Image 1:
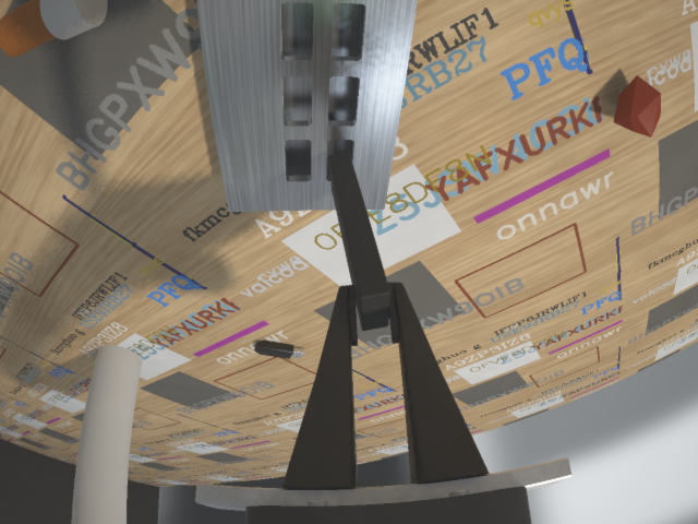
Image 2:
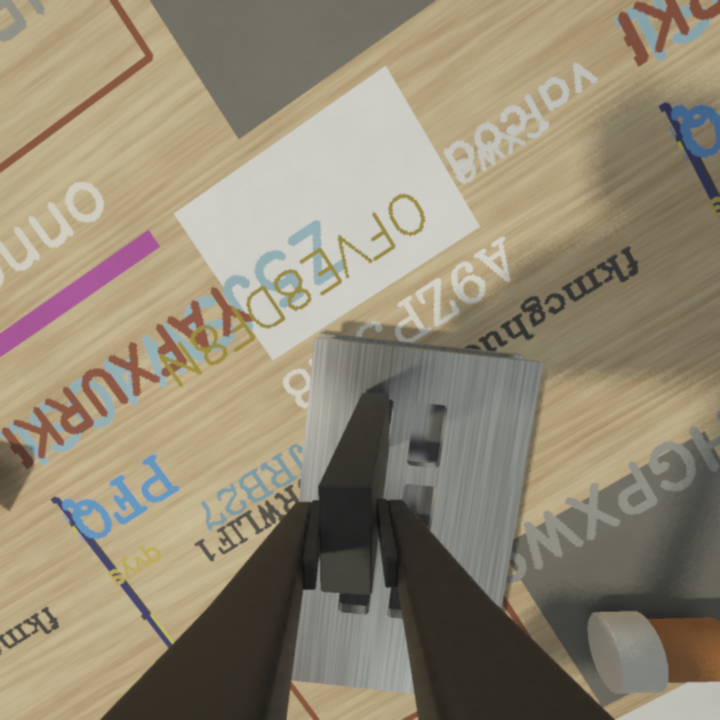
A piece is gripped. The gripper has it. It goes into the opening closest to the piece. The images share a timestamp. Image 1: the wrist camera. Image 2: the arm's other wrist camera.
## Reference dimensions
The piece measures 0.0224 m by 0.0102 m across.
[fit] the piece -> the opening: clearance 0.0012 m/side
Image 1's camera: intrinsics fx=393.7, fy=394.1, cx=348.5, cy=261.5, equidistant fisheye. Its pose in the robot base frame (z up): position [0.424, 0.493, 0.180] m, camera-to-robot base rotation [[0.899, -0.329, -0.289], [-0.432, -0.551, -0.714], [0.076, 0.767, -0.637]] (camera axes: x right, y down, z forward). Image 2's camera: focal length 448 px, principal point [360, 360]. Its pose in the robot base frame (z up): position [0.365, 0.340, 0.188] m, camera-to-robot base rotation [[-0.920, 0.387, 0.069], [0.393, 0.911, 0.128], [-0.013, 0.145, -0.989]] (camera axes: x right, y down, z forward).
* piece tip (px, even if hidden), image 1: [340, 172]
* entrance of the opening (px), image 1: [339, 161]
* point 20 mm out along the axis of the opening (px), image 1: [342, 187]
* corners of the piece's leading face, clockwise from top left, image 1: [328, 155], [348, 152], [350, 187], [332, 190]
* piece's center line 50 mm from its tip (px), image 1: [359, 248]
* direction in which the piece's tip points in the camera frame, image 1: [-0.17, -0.76, 0.63]
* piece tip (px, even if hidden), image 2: [375, 422]
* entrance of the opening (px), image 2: [374, 430]
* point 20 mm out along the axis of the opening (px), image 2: [375, 448]
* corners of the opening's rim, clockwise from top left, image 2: [361, 396], [394, 399], [387, 463], [354, 459]
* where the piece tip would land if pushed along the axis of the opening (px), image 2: [375, 420]
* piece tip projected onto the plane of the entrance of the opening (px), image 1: [339, 167]
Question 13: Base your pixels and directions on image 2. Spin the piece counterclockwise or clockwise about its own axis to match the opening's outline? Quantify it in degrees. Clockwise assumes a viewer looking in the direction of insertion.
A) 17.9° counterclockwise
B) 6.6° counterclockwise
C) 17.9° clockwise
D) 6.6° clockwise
D
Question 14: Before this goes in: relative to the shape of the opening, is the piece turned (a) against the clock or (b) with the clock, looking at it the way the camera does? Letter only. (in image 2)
a
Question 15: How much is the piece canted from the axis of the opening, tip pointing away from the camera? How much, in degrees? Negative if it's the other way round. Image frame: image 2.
0.6
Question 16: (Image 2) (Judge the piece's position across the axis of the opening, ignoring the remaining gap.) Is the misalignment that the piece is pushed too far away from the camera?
No
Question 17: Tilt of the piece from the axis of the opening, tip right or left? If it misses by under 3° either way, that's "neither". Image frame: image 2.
right
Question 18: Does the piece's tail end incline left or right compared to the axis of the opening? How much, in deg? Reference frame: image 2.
left, 5.2°
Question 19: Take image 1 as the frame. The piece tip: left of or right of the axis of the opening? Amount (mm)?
left, 0.3 mm
